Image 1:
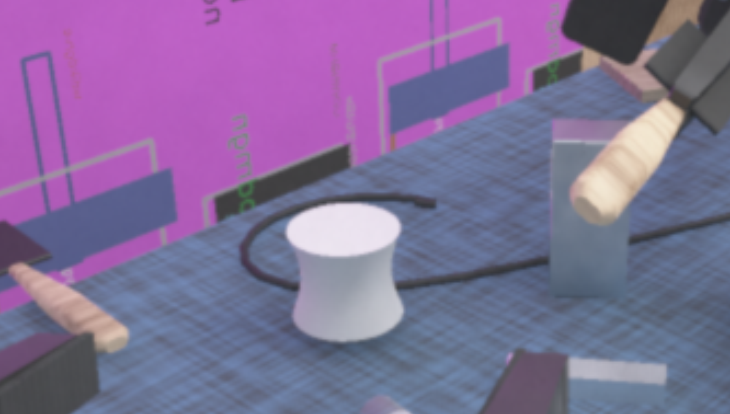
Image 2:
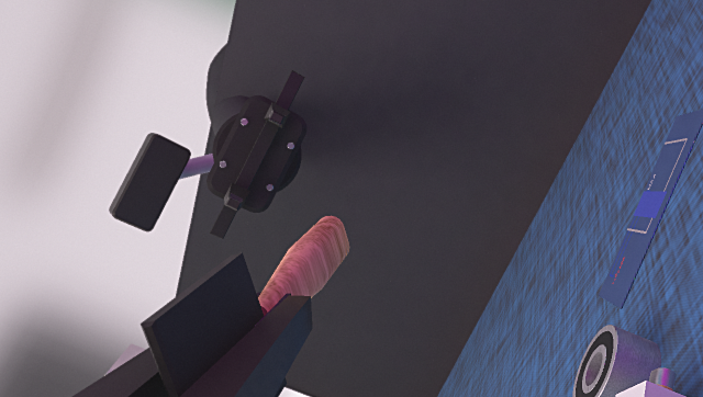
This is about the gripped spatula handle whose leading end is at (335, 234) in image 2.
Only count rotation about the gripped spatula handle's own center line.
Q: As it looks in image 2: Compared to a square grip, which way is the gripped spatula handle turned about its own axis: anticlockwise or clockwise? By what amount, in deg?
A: anticlockwise, 15°
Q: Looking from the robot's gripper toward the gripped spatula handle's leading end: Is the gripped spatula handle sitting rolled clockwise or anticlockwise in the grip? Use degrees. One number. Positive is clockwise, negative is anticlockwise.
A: -15
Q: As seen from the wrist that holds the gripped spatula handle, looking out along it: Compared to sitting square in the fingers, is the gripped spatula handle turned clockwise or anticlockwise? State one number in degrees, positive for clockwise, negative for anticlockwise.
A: -15
